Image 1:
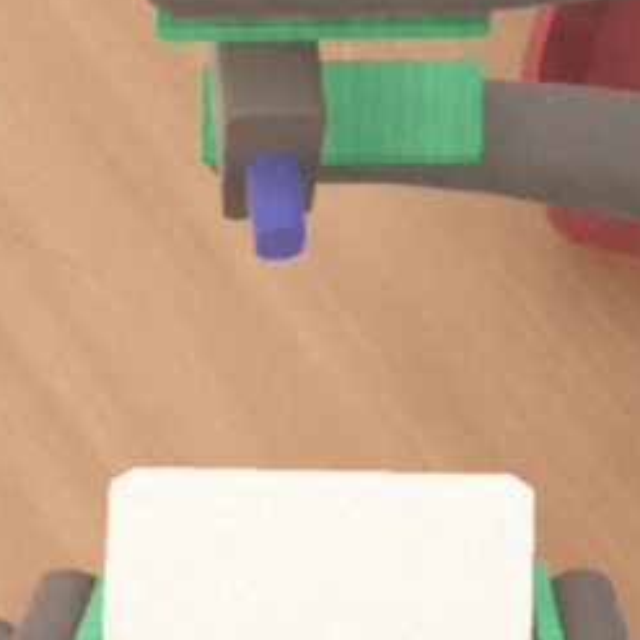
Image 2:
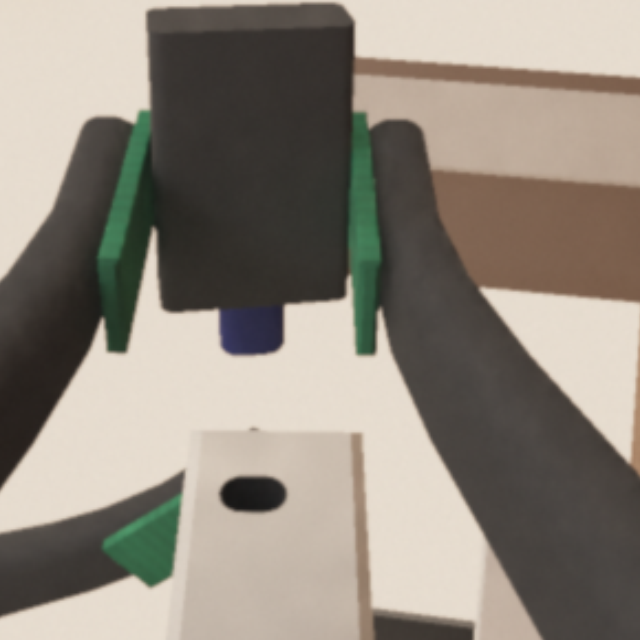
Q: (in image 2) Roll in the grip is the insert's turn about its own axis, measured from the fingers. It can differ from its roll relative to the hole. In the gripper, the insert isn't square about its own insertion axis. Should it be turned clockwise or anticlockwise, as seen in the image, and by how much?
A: clockwise, 10°
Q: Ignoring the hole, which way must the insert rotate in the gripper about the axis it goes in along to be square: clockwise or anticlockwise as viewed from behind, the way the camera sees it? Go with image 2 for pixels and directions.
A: clockwise
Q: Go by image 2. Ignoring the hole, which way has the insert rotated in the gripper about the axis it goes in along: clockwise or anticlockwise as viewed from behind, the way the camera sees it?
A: anticlockwise
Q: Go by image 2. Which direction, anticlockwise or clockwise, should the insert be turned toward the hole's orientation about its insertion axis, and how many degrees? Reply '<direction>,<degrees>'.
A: clockwise,10
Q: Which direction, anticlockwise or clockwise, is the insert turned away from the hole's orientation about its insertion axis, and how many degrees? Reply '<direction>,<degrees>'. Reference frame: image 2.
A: anticlockwise,10
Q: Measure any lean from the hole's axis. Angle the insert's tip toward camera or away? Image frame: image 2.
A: away
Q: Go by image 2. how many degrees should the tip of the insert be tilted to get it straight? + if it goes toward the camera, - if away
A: -8°
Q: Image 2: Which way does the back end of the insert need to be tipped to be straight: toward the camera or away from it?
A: The back end needs to be tipped toward the camera.
